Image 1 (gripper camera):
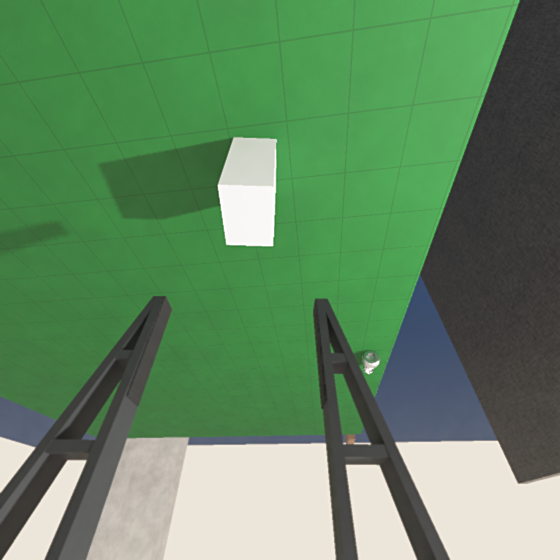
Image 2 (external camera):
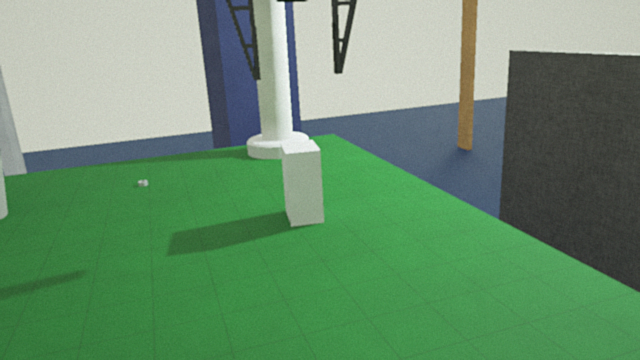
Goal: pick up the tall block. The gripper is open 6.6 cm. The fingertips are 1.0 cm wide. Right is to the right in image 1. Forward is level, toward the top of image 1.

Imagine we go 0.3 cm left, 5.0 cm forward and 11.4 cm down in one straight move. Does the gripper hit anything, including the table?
No
